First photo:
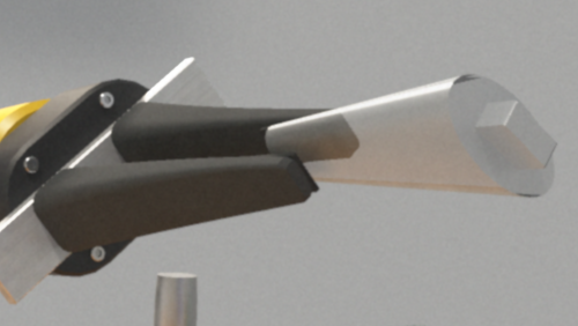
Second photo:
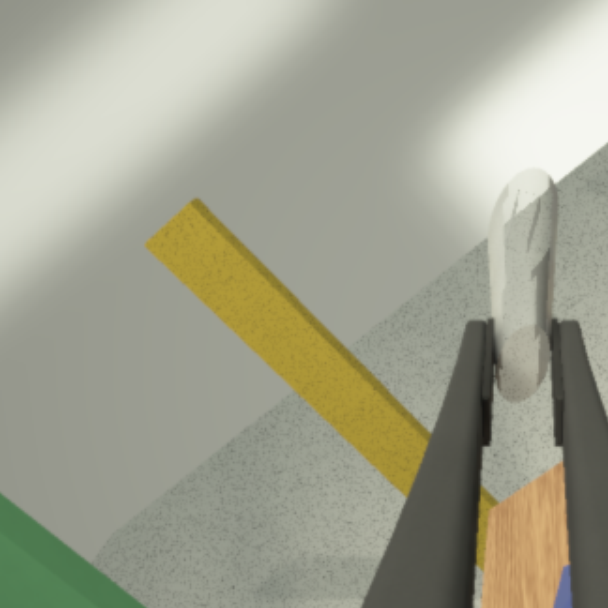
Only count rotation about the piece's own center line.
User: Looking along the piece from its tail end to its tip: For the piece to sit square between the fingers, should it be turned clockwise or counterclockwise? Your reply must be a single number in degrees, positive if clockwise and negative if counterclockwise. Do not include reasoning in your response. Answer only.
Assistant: -14.7
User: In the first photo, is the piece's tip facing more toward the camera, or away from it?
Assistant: toward
